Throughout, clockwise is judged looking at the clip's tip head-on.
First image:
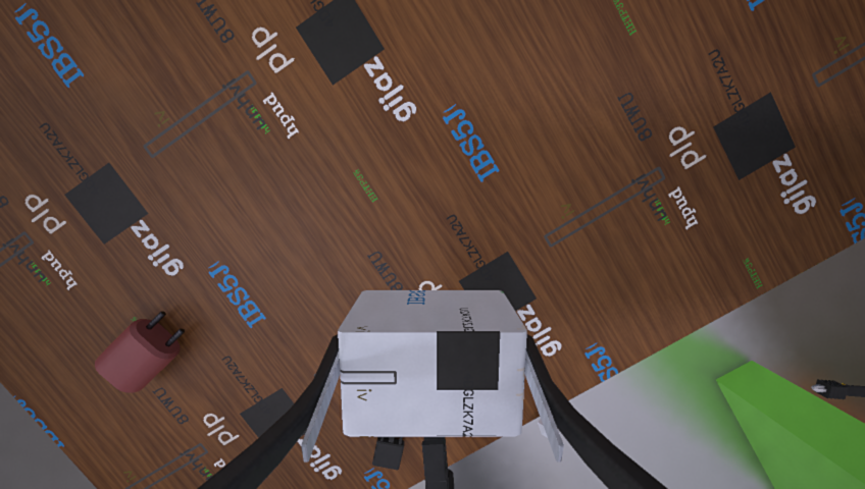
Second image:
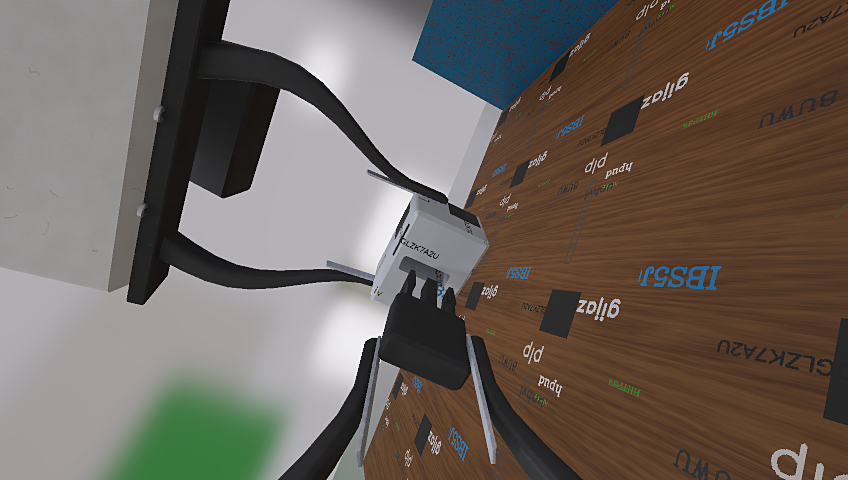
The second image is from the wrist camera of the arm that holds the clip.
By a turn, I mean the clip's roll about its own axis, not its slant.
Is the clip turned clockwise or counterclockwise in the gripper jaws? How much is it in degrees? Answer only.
counterclockwise, 27 deg

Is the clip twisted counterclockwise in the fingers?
yes
